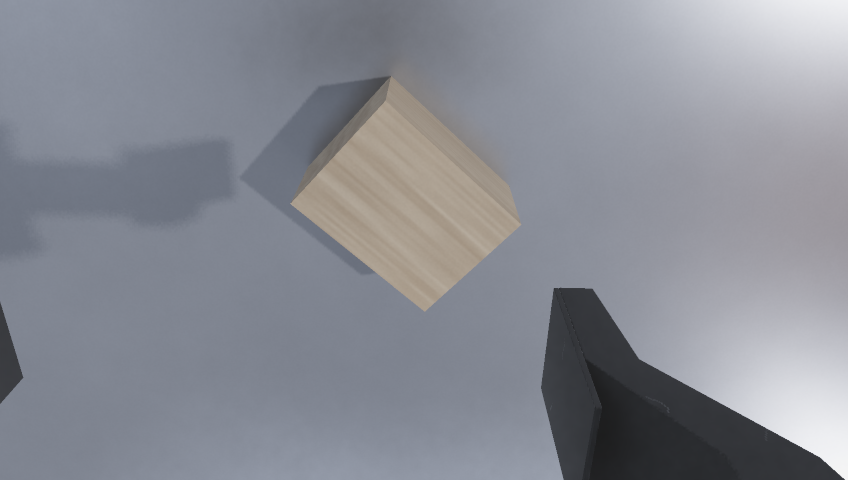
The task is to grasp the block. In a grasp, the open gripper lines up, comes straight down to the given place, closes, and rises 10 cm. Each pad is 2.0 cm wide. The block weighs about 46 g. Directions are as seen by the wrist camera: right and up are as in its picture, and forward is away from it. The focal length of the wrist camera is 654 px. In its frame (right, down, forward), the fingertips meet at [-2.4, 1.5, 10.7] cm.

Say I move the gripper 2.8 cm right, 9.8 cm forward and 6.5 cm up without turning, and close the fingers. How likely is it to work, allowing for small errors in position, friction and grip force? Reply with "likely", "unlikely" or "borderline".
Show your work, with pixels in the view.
Open fingertips: [296, 77] and [577, 83]
Their height above the table: 0.8 cm
Way in: clear.
The fingers overlap it by 2.5 cm from their tips.
They meet a corner or a slope.
That's too steep for friction to hold.
Answer: unlikely
